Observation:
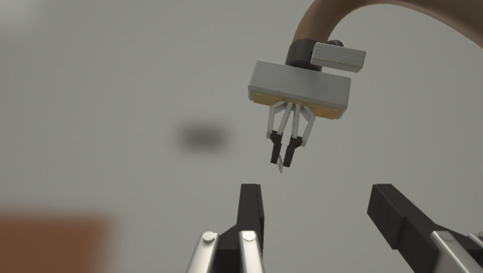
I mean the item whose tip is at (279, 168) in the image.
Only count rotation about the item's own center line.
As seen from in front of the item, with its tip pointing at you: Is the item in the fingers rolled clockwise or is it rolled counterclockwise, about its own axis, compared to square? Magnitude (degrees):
Counterclockwise, 31°

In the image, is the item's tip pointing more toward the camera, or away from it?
Toward
